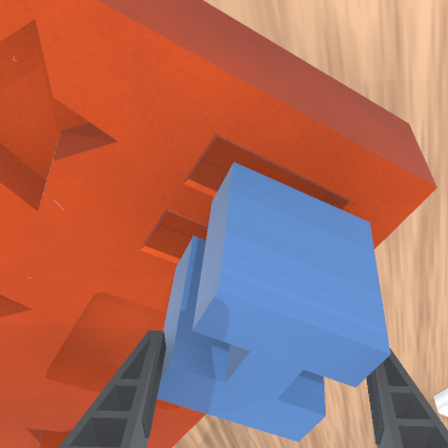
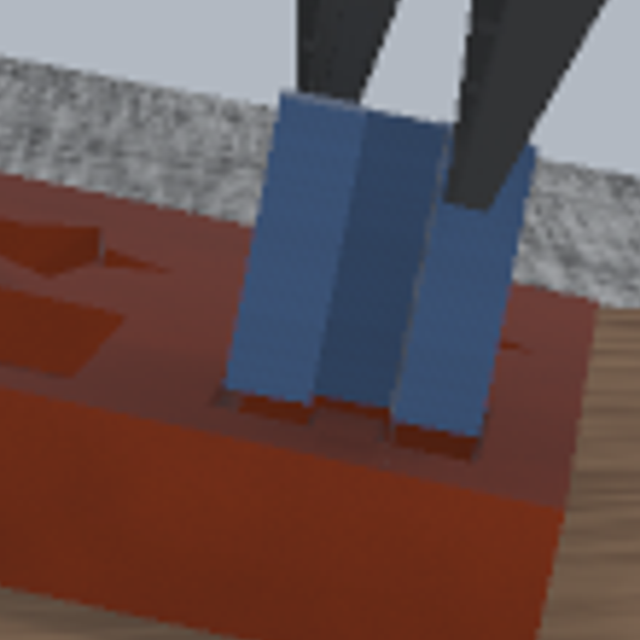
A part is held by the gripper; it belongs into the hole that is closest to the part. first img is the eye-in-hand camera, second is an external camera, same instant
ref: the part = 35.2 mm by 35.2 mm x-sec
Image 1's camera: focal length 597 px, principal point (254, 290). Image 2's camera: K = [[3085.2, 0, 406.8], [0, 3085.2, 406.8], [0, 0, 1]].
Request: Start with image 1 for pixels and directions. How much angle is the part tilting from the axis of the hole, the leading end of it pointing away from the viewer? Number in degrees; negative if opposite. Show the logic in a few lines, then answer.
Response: Leading end at (268, 245)
30 mm back along its center line: (265, 338)
If it were straight, that would be at (280, 343)
The difference has a component of 5.5 px toward the viewer
At about 2.9 px/mm, that's 5.5 / 2.9 = 1.9 mm
Its back end leans asin(1.9 / 30) = 4° that way, so its leading end points away from the viewer
Answer: 4

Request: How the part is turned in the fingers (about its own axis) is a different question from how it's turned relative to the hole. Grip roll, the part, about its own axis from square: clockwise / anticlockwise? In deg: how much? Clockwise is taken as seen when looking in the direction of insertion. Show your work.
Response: Across its leading end, its midline runs from (202, 219) to (330, 271)
Square in the fingers, that would run from (197, 243) to (340, 248)
So it's rolled about 26° clockwise
Answer: Clockwise, 26 deg

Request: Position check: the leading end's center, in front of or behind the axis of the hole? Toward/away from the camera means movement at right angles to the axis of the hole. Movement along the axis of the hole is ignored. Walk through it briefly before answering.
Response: Image 1: leading end at (268, 245), hole at (245, 226)
Image 2: leading end at (349, 395), hole at (356, 402)
Let g be the gap along the axis, d the offset away from image 1's camera, and s the offset to the right in image 1
s ≈ 5.2 mm
In image 1 it looks 5.1 mm out along the axis: 0.66 g + 0.75 d - 0.02 s = 5.1
In image 2 it looks 0.7 mm out along the axis: 0.97 g - 0.13 d - 0.2 s = 0.7
Solving: g = 2.4 mm, d = 4.8 mm
Answer: Behind

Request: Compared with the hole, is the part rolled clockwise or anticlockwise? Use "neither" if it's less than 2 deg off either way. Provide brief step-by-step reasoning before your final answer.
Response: Across its leading end, its midline runs from (202, 219) to (330, 271)
Matched to the hole, that would run from (205, 213) to (326, 275)
So it's rolled about 6° anticlockwise
Answer: Anticlockwise

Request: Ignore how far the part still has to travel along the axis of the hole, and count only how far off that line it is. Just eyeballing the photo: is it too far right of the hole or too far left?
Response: It's too far right.

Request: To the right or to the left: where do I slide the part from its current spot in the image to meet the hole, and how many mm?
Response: To the left, 5.2 mm
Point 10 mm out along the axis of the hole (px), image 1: (247, 255)
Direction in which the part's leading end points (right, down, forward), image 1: [0.04, -0.70, 0.71]
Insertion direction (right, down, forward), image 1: [-0.07, -0.74, 0.67]
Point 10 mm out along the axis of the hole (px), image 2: (369, 335)
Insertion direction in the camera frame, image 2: [-0.20, 0.95, 0.24]
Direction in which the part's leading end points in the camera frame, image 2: [-0.20, 0.97, 0.12]
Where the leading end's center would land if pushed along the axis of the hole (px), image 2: (346, 412)
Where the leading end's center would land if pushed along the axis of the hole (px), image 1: (267, 239)

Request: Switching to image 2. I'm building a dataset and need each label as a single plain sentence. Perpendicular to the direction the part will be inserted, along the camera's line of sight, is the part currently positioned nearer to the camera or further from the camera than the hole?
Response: It is positioned nearer to the camera.

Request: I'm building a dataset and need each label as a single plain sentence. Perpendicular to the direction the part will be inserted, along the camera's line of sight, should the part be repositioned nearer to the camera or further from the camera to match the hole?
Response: It should be repositioned further from the camera.
